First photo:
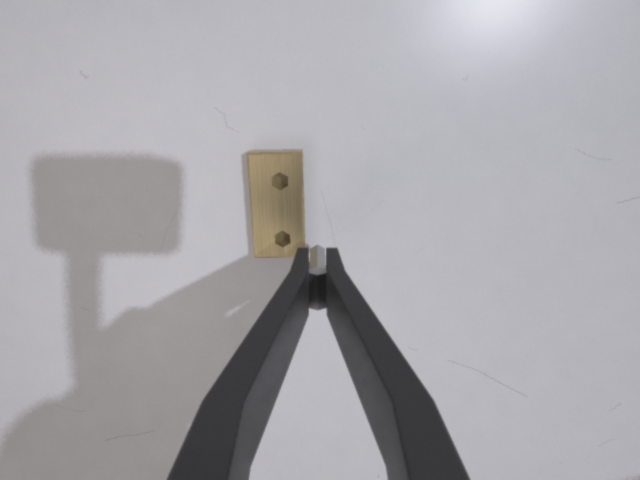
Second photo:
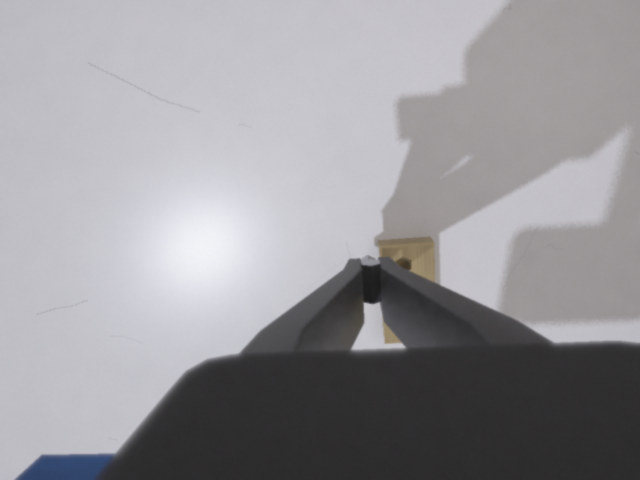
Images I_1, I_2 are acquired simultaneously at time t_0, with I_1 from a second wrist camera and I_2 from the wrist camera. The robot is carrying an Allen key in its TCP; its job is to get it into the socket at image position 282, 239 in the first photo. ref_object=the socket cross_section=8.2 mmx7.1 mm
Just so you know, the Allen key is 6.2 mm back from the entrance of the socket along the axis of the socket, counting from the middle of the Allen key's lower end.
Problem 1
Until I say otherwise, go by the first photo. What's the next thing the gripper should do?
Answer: Shift the Allen key 16.3 mm to the left and 2.1 mm nearer to the camera. Then slide it straight in.
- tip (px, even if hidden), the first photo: (317, 252)
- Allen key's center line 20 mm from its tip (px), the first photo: (317, 269)
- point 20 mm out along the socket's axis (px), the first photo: (278, 254)
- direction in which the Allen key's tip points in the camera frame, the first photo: [-0.01, -0.31, 0.95]
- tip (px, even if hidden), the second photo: (367, 262)
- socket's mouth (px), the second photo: (403, 265)
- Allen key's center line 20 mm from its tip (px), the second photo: (370, 279)
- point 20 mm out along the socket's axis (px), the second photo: (409, 281)
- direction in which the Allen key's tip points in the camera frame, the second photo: [0.06, -0.27, 0.96]
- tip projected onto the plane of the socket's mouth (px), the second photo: (367, 258)
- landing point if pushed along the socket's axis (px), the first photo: (317, 247)
